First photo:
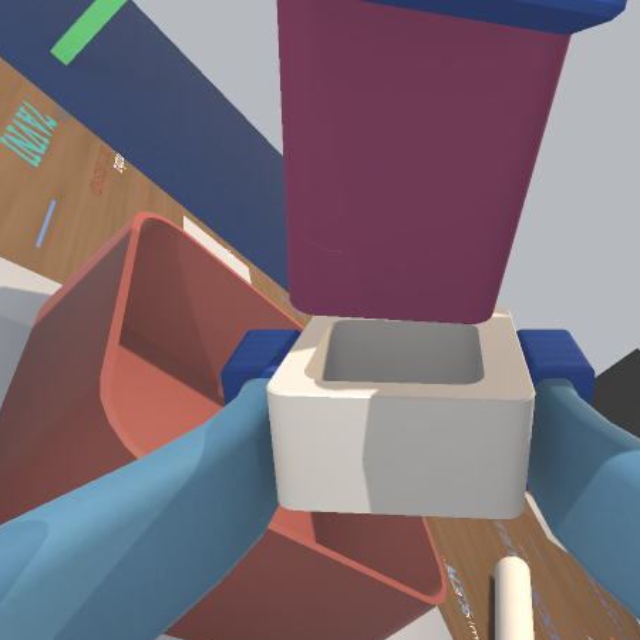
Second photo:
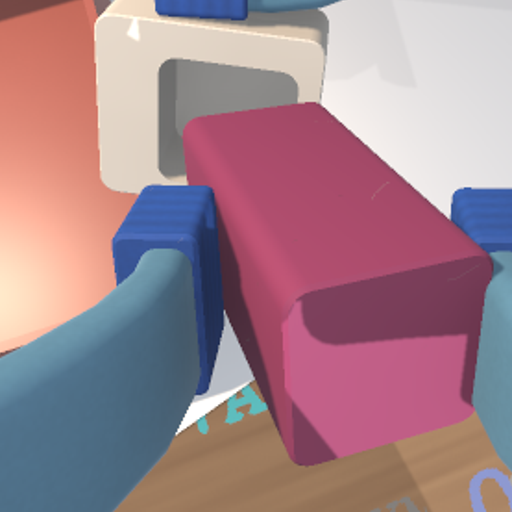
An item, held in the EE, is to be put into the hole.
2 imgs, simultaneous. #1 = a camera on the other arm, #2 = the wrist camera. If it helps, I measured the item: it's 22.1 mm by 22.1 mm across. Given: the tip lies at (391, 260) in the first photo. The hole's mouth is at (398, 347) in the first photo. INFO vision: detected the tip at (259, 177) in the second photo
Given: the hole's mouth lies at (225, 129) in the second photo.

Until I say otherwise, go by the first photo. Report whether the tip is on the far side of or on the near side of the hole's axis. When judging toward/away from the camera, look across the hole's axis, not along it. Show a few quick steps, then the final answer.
The first photo: tip at (391, 260), hole at (398, 347)
The second photo: tip at (259, 177), hole at (225, 129)
Let g be the gap along the axis, d the offset away from the first photo's camera, and s the offset to the right in the first photo
s ≈ -0.9 mm
In the first photo it looks 10.3 mm out along the axis: 0.93 g + 0.37 d = 10.3
In the second photo it looks 7.0 mm across the axis (right is positive): -0.95 d - 0.31 s = 7.0
Solving: g = 13.9 mm, d = -7.1 mm
Answer: near side
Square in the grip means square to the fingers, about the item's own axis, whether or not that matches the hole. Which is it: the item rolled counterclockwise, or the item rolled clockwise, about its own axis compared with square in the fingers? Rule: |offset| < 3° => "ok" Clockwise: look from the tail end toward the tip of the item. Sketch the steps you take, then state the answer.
Across its tip, its midline runs from (301, 254) to (478, 266)
Square in the fingers, that would run from (301, 253) to (478, 267)
So it's rolled about 1° counterclockwise
Answer: ok
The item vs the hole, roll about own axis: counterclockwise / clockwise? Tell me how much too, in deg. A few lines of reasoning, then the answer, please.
Across its tip, its midline runs from (301, 254) to (478, 266)
Matched to the hole, that would run from (302, 248) to (479, 273)
So it's rolled about 7° counterclockwise
Answer: 7° counterclockwise
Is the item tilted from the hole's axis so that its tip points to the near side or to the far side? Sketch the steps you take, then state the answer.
If it were straight, the item would be seen about 77° from end-on
It's seen about 55° from end-on
Its tail end leans 77 - 55 = 22° to the near side, so its tip points to the far side
Answer: far side
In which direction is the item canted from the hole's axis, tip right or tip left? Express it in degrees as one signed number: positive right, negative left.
-6
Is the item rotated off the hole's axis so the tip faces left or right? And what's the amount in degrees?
6° left
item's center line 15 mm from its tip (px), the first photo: (404, 138)
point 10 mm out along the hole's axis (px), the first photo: (398, 277)
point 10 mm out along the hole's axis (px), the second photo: (216, 157)
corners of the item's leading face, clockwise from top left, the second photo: (183, 120), (323, 101), (325, 226), (197, 250)
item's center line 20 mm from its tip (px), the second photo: (301, 236)
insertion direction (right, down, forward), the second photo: [0.02, -0.54, 0.84]
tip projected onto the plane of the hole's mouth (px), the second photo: (268, 136)
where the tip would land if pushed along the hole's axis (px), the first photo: (392, 368)
